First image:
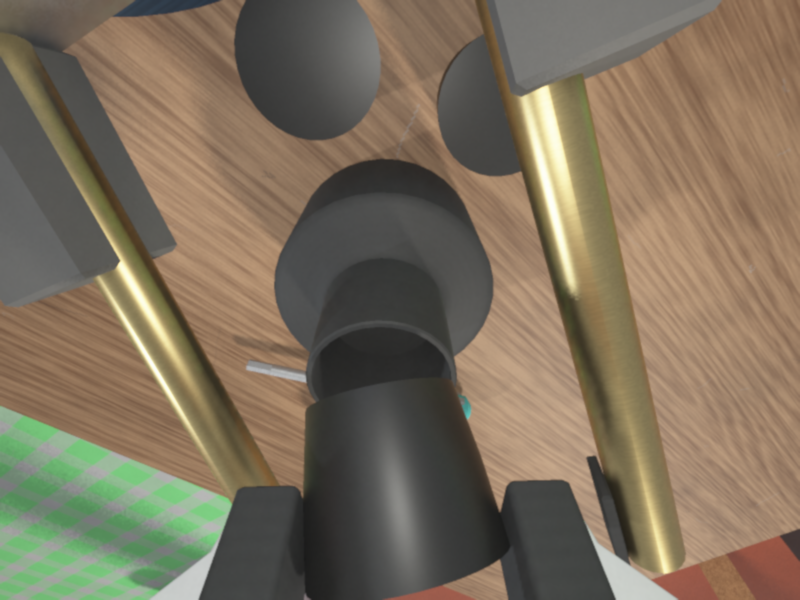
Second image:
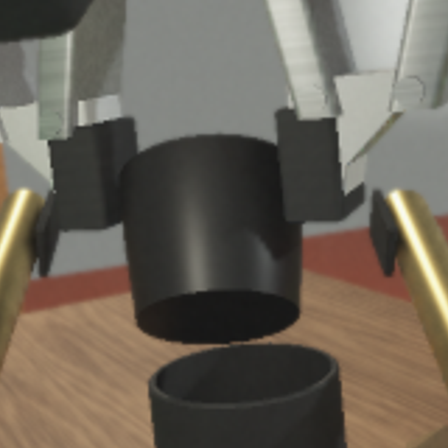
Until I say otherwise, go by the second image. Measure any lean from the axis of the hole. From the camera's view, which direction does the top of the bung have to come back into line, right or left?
Left
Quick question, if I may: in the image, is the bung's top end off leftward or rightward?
It is off 2° rightward.
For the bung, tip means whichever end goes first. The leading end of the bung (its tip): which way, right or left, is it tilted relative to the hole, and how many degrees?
Left, 2°
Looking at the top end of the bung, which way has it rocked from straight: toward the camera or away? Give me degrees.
Away from the camera, 34°
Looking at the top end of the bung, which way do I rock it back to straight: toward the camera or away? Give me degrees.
Toward the camera, 34°
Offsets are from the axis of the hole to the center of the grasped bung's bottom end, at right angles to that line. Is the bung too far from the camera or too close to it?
Too close to the camera, by 6.9 mm.
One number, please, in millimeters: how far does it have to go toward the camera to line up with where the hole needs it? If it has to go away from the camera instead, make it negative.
-6.9 mm
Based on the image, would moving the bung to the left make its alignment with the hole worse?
Yes
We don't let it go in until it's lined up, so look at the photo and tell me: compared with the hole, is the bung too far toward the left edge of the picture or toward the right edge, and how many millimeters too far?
Toward the left edge, 3.3 mm
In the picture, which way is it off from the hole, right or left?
left
